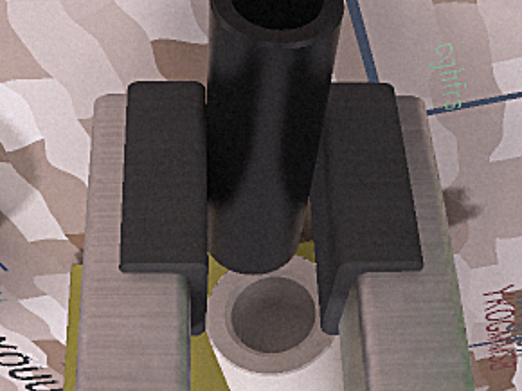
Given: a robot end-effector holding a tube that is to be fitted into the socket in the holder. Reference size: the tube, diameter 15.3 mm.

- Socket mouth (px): x=272, y=311
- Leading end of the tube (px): x=251, y=232
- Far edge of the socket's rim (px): x=263, y=275
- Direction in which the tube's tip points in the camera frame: [0.00, 0.57, 0.82]
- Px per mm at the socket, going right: 5.5
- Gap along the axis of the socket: 30.5 mm
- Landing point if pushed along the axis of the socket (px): x=273, y=316
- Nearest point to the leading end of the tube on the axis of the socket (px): x=251, y=226
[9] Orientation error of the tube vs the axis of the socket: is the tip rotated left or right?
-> Left
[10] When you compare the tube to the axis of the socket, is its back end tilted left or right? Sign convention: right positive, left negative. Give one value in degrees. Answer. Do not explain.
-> 11
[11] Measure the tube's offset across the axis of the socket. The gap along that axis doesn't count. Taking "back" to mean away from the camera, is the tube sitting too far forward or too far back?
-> too far forward
